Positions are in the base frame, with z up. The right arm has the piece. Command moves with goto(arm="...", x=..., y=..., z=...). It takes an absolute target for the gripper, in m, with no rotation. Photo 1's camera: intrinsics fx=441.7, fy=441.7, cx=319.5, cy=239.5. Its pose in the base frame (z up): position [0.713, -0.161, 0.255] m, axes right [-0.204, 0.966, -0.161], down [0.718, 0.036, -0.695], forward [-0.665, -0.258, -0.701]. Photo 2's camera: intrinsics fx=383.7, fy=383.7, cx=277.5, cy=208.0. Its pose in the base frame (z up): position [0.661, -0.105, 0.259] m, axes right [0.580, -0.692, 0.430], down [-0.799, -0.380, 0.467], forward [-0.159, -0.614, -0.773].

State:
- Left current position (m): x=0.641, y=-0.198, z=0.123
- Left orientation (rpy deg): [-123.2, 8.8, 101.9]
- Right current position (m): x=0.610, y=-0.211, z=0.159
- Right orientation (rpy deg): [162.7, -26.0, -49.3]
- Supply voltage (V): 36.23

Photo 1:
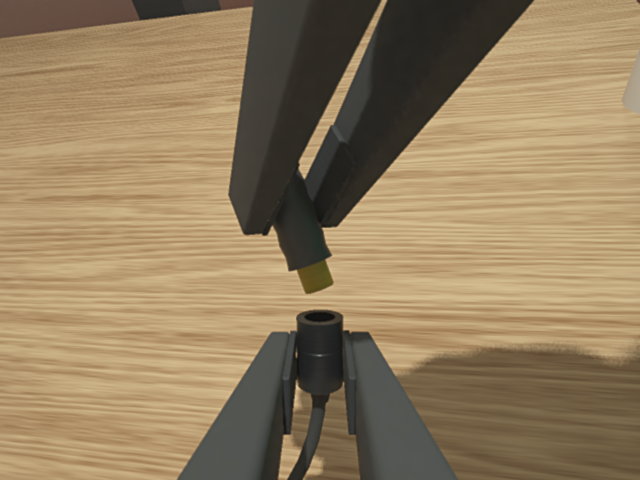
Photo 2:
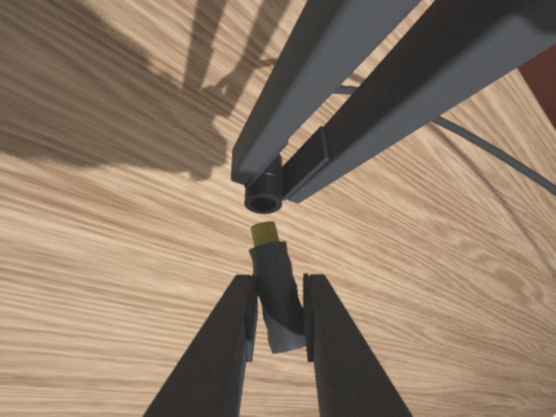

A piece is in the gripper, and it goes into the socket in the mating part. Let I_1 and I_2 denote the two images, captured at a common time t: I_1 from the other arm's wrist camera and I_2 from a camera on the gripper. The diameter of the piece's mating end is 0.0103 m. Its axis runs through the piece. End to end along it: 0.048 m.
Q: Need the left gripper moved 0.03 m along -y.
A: goto(arm="left", x=0.641, y=-0.228, z=0.123)
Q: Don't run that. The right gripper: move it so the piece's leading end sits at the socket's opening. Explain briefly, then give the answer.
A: Now at x=0.610, y=-0.211, z=0.159
Move by x=0.006, y=0.000, z=-0.008
x: 0.610 + 0.006 = 0.616
y: -0.211 + 0.000 = -0.211
z: 0.159 - 0.008 = 0.151
So: goto(arm="right", x=0.616, y=-0.211, z=0.151)
